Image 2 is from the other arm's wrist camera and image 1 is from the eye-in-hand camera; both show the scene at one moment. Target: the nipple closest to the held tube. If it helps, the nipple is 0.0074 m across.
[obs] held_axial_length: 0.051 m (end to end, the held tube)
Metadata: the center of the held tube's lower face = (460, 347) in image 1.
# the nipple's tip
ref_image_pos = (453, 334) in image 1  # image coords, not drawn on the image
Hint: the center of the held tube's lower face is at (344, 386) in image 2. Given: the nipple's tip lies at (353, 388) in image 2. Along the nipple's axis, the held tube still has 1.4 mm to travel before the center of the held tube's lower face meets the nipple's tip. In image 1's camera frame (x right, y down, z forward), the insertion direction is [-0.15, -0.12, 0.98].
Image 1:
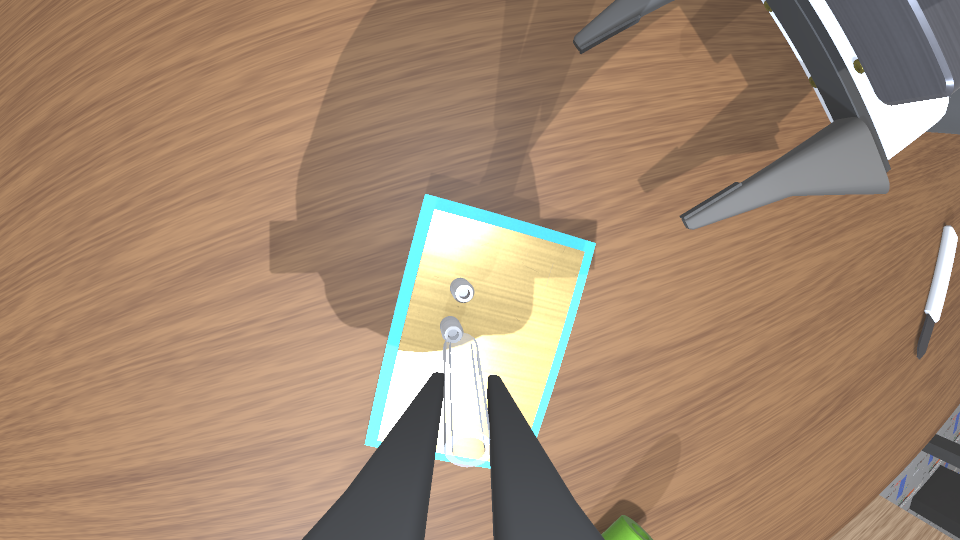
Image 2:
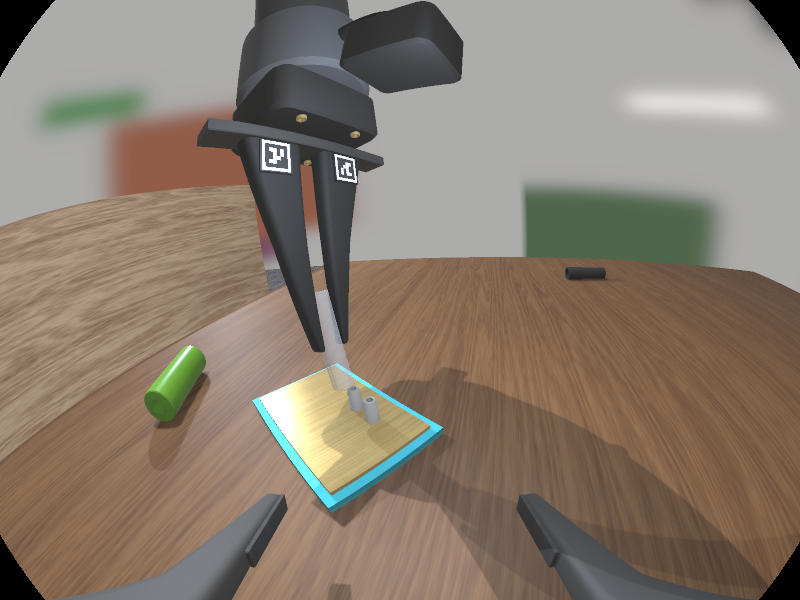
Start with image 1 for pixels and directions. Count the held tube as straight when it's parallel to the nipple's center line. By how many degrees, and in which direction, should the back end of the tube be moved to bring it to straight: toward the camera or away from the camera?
11°, toward the camera
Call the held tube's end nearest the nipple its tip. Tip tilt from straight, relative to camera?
11° toward the camera.
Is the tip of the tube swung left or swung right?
It's swung right.
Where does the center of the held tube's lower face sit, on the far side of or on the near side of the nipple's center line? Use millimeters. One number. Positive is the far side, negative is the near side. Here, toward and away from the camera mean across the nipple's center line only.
4.6
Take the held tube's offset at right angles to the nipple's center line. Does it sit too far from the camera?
Yes.
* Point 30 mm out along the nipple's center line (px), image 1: (463, 361)
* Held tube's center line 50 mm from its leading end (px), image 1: (468, 448)
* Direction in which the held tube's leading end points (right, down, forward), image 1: [-0.08, -0.33, 0.94]
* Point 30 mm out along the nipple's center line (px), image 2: (343, 337)
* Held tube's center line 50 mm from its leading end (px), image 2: (316, 293)
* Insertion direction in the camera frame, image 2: [0.09, 0.94, 0.33]
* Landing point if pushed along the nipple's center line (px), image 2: (344, 388)
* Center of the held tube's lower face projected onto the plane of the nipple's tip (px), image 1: (460, 346)
